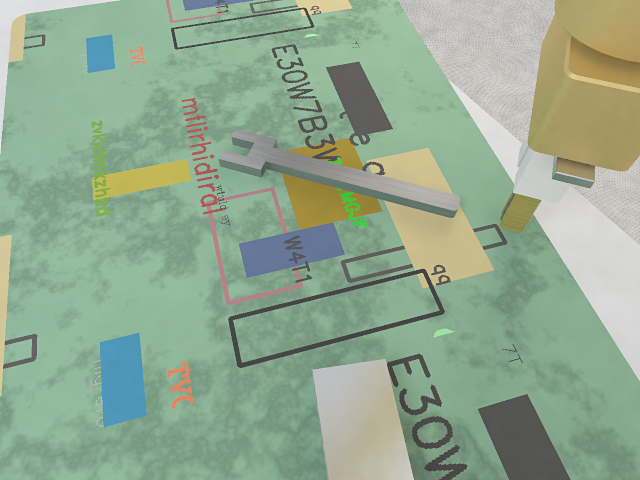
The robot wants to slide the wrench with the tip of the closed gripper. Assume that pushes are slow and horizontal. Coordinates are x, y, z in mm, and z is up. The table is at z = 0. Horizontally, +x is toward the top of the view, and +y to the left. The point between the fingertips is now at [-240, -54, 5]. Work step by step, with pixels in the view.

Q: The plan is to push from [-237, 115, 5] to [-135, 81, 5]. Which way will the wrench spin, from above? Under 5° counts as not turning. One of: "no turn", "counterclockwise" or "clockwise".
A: Center of mass: [327, 173]
Path: [291, 217] to [334, 123]
Looking along the push, its line passes 13 mm left of the center of mass.
Pushing on the left turns it clockwise.
Answer: clockwise
